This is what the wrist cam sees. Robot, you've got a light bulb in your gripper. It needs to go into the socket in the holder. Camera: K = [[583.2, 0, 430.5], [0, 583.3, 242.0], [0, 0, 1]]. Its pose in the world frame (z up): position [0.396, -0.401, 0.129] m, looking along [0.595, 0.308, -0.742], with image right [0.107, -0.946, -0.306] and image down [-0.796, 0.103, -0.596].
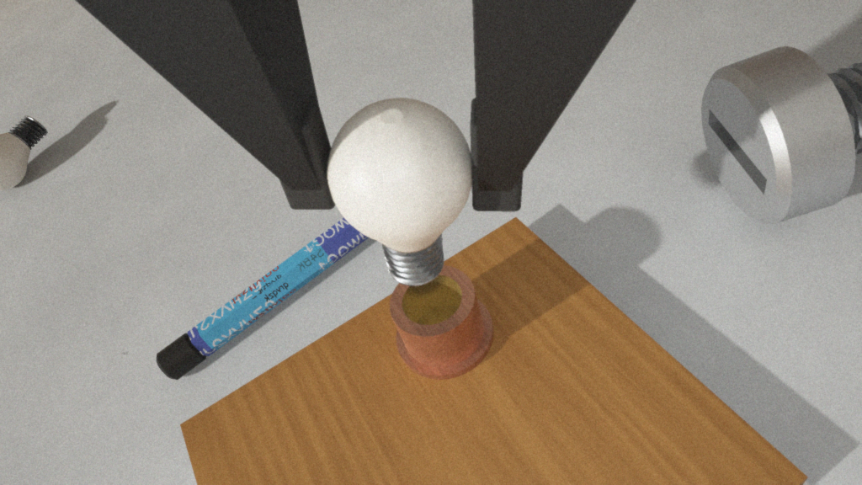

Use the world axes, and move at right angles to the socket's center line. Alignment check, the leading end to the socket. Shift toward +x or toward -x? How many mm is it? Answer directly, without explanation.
0.0 mm
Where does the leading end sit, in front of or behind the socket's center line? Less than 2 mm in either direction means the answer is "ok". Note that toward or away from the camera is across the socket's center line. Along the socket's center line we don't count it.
ok
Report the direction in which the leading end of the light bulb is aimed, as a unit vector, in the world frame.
[-0.01, 0.23, -0.97]
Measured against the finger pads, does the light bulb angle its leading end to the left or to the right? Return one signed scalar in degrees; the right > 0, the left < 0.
0
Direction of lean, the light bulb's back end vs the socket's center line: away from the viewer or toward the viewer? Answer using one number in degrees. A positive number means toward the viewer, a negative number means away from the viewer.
7
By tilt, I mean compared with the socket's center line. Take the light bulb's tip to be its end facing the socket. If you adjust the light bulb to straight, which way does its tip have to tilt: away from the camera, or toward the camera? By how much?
Toward the camera, 7 degrees
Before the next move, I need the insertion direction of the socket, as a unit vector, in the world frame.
[-0.07, 0.08, -0.99]
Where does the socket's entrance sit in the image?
(431, 299)
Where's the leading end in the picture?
(415, 263)
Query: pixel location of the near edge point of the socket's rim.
(440, 322)
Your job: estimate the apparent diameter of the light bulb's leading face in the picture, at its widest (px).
56
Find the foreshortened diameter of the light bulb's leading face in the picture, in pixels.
45
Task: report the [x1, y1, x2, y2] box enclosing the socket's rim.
[402, 274, 461, 325]
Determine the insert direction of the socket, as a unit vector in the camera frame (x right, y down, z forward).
[0.22, 0.65, 0.72]
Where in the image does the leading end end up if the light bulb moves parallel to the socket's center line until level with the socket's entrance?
(429, 299)
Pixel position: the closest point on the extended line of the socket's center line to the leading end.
(418, 263)
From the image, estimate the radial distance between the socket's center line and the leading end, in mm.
0.5
